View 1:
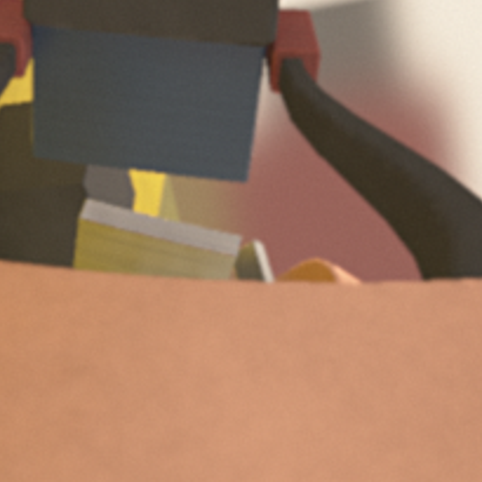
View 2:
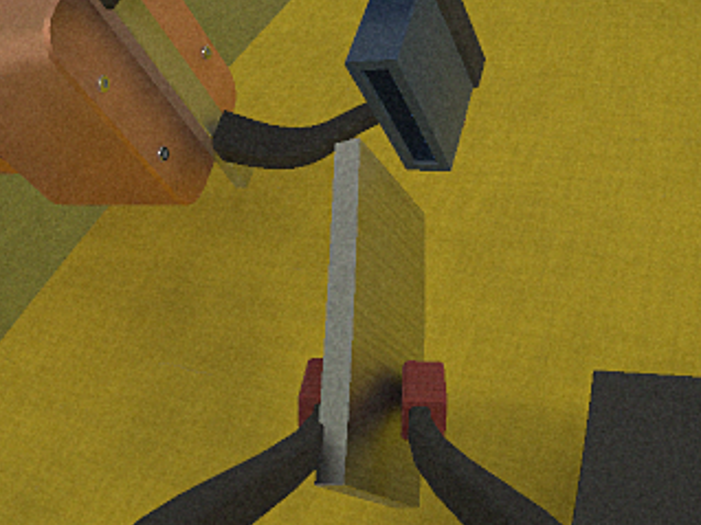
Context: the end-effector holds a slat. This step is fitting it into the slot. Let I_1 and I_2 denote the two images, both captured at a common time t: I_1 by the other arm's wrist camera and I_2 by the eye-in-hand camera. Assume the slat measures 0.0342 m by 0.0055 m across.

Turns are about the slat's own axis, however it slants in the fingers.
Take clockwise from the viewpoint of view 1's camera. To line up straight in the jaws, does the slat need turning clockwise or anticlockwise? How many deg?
anticlockwise, 23.9°
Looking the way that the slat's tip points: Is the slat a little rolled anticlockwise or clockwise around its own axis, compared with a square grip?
anticlockwise
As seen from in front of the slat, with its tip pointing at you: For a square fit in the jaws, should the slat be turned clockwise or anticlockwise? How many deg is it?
anticlockwise, 23.9°
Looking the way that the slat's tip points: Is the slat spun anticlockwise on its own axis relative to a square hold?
yes
